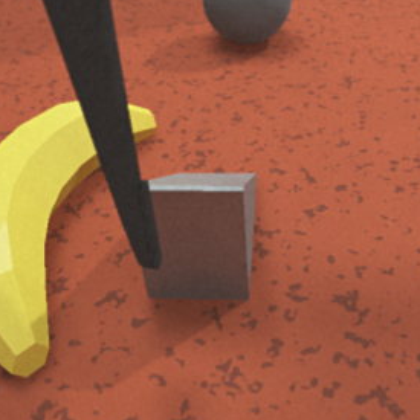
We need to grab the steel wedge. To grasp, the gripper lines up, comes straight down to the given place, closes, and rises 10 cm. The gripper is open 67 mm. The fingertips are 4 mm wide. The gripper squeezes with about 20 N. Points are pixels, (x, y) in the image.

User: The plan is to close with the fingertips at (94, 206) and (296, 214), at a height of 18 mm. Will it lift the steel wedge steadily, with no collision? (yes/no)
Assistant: yes
